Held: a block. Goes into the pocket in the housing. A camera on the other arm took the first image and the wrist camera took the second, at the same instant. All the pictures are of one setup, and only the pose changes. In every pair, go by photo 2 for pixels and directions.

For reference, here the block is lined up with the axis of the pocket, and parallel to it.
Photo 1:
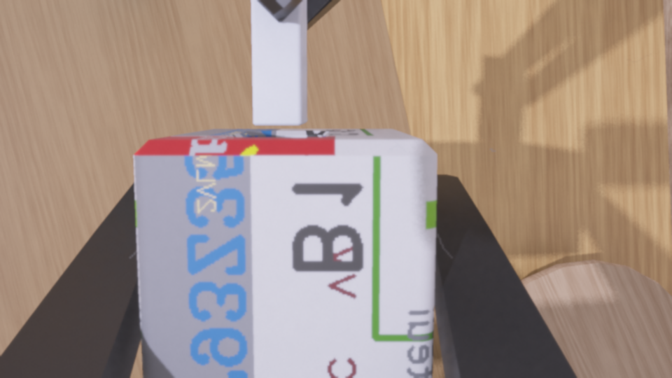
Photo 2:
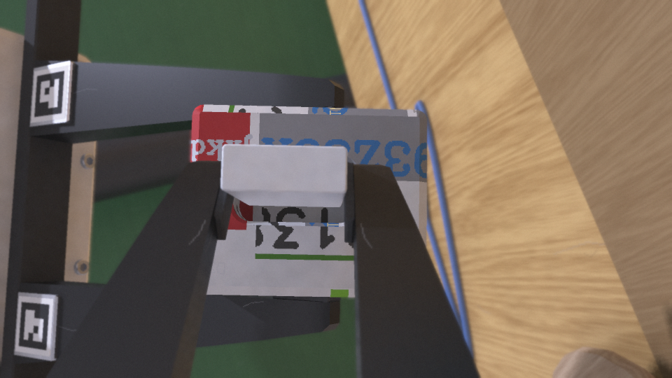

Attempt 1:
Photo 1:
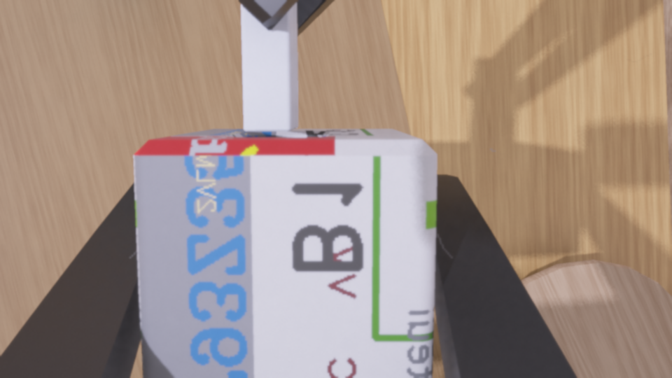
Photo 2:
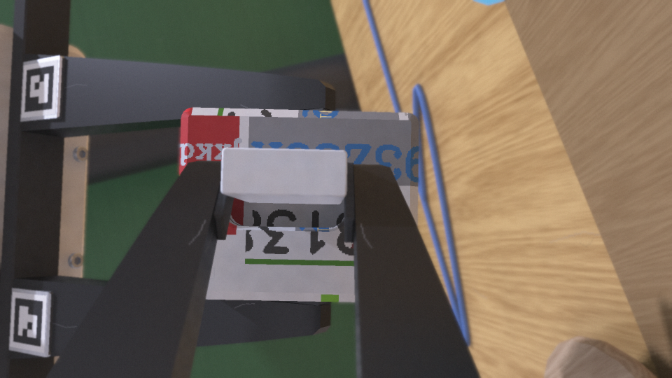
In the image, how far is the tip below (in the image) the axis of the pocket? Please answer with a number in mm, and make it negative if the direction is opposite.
-2
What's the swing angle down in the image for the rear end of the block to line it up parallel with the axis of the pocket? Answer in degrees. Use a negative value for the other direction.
0
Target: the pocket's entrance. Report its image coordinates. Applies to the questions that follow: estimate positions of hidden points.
(284, 194)
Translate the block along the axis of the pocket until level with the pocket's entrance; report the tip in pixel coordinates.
(294, 186)
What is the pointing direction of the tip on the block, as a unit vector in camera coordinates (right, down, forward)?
[-0.02, 0.06, 1.00]
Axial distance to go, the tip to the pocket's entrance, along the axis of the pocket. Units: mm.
1 mm

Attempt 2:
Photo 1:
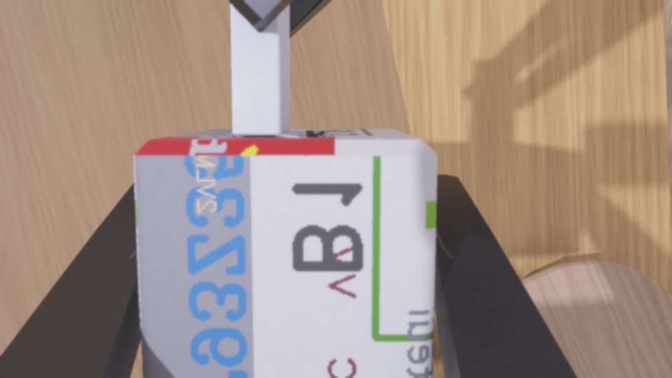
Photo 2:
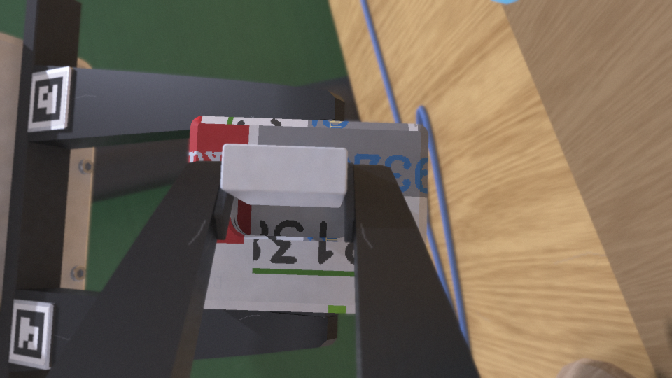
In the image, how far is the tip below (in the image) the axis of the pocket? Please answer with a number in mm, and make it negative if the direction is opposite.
-3
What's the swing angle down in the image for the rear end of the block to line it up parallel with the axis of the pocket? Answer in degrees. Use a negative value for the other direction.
0
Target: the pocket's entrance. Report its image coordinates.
(293, 203)
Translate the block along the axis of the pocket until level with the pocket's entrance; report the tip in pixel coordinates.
(294, 188)
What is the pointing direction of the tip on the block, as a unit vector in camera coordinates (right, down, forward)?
[-0.02, 0.09, 1.00]
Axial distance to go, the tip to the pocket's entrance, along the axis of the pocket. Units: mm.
0 mm

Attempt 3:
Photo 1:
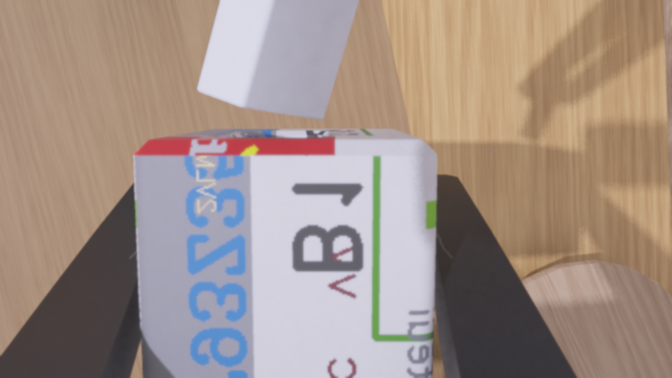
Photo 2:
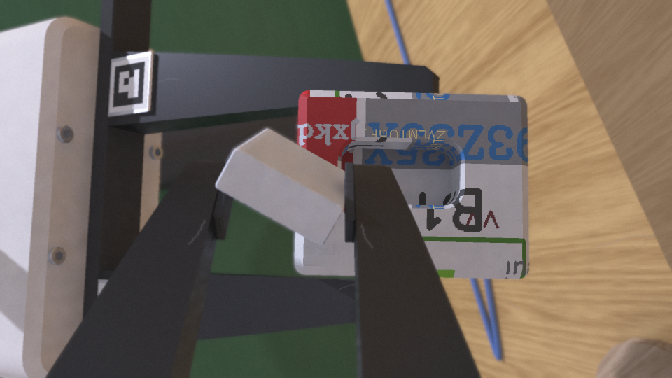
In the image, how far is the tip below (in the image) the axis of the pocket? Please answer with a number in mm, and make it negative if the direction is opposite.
-1
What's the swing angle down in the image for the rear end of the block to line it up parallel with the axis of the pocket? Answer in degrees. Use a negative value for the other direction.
-17
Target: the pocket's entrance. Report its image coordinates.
(401, 172)
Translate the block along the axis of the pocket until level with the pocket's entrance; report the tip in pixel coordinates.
(300, 168)
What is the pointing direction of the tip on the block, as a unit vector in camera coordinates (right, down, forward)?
[0.04, -0.19, 0.98]
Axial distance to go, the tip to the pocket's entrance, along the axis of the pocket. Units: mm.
4 mm
